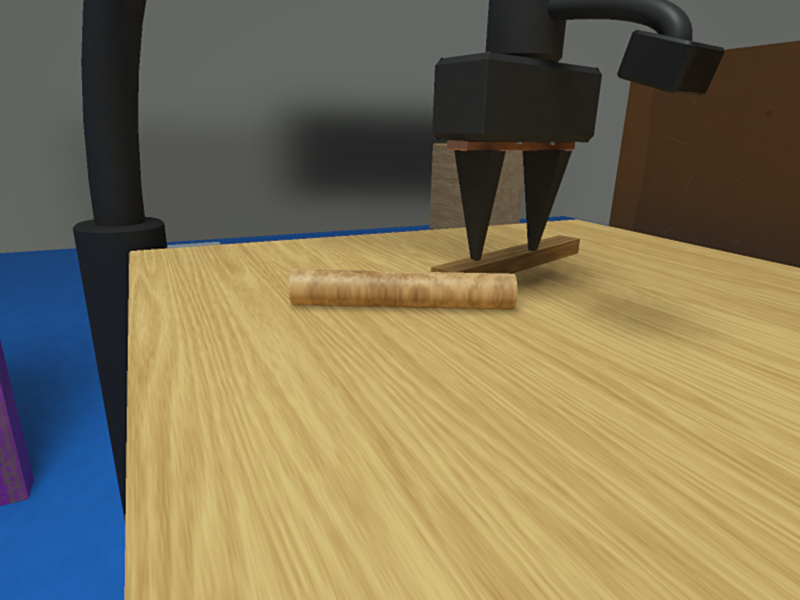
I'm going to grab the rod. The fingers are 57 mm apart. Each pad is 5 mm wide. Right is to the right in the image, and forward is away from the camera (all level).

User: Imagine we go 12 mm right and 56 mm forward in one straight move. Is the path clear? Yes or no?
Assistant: Yes
